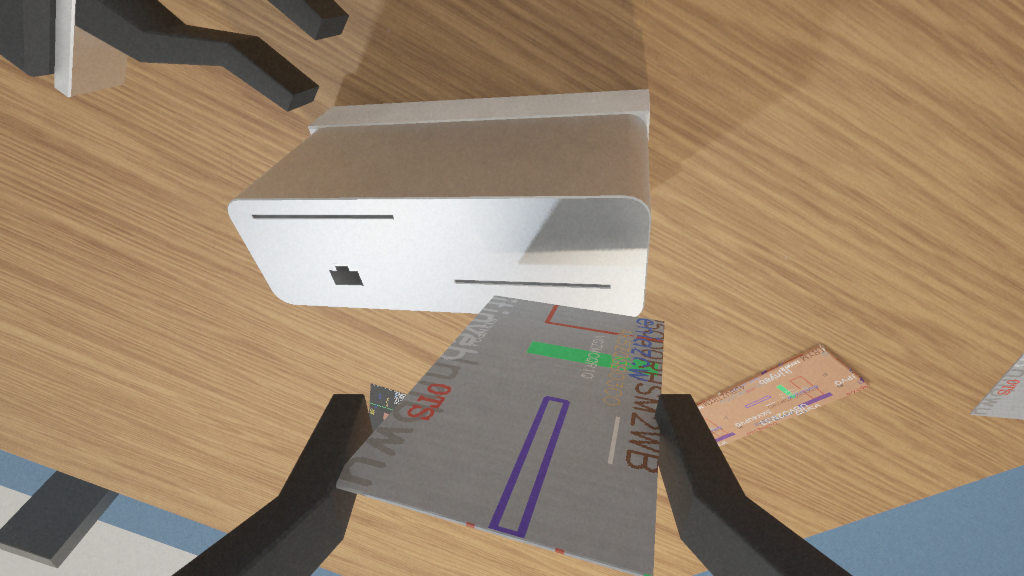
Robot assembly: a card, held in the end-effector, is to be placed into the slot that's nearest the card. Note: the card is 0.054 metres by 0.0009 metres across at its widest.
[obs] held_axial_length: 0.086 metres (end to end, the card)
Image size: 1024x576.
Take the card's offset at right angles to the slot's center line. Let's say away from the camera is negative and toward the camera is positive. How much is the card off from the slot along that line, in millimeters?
+5.1 mm

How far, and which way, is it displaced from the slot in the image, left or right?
16.4 mm right

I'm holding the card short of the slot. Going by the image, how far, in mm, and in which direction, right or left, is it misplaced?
16.4 mm, right

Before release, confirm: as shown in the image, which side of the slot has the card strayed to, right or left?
Right

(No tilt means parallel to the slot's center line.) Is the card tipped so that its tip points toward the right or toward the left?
Its tip points toward the right.

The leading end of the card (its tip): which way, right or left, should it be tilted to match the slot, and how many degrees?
Left, 9°

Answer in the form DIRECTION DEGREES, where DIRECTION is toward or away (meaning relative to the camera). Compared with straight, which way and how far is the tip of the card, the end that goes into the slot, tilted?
away 18

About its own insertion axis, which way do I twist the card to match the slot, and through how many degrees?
Counterclockwise, through 4 degrees.
